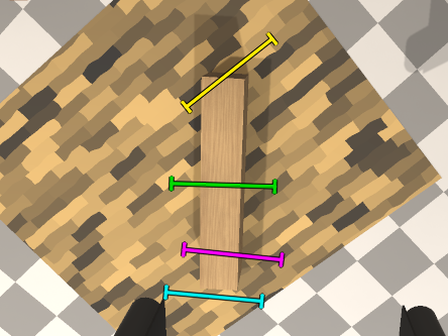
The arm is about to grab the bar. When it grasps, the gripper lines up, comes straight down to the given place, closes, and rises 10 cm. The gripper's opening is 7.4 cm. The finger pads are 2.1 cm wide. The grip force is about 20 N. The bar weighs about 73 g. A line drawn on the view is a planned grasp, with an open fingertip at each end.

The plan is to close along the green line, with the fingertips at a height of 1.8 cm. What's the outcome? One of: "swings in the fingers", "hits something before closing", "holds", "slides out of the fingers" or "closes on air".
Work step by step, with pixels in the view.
Open fingertips: [171, 183] and [274, 186]
Way in: clear.
The fingers overlap it by 1.0 cm from their tips.
Width at the pads: 2.8 cm
Once gripped, the pads press on it head-on.
Weight: about 73 g
Center of mass: [223, 183], 0.1 cm horizontally from the middle of where it's gripped
The pads can hold that.
Answer: holds
